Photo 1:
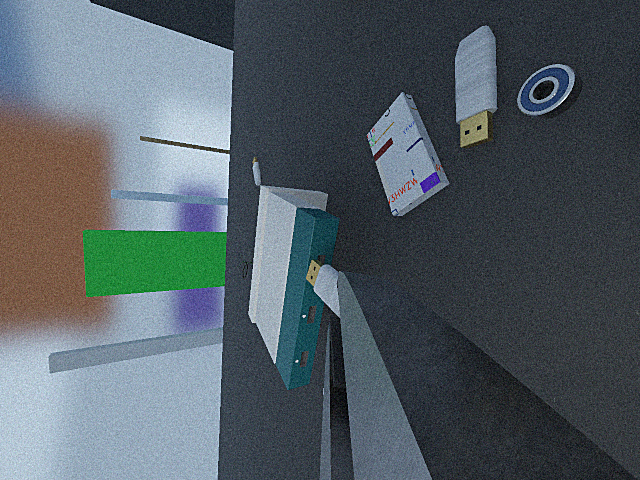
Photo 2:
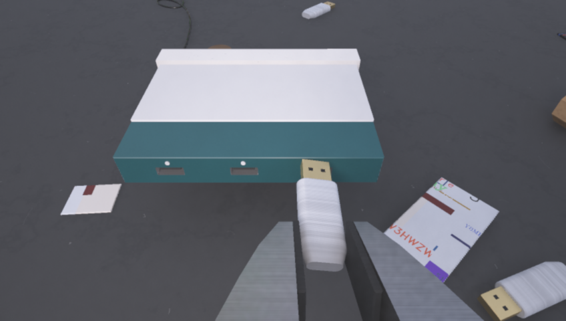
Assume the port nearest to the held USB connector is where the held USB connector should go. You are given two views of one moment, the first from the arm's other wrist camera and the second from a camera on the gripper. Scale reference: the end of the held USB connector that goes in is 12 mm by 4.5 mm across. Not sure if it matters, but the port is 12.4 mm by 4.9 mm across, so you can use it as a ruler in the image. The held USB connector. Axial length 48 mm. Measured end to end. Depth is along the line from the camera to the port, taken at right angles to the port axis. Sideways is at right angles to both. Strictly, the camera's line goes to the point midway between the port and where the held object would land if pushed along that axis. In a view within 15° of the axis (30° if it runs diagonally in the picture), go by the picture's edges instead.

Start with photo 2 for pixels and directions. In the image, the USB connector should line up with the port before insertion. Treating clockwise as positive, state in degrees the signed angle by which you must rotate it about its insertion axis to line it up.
-10°
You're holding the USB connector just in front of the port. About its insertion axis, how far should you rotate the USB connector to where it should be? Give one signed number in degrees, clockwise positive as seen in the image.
-10°
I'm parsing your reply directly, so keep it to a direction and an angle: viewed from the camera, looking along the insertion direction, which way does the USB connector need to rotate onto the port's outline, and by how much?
counterclockwise 10°
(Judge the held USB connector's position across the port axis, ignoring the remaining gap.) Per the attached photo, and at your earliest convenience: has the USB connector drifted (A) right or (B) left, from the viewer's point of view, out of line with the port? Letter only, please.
B
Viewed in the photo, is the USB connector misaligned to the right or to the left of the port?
Left
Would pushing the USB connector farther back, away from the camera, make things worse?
No
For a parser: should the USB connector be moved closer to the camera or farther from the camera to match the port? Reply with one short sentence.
It should be moved farther from the camera.
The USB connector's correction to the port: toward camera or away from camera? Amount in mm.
Away from camera, 5.7 mm.
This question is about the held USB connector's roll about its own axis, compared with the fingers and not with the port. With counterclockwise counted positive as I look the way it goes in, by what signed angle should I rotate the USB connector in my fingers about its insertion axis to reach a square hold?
10°
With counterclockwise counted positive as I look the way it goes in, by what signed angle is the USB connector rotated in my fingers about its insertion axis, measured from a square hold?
-10°
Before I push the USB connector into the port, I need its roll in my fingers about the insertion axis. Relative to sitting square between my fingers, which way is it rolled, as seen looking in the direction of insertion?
Clockwise
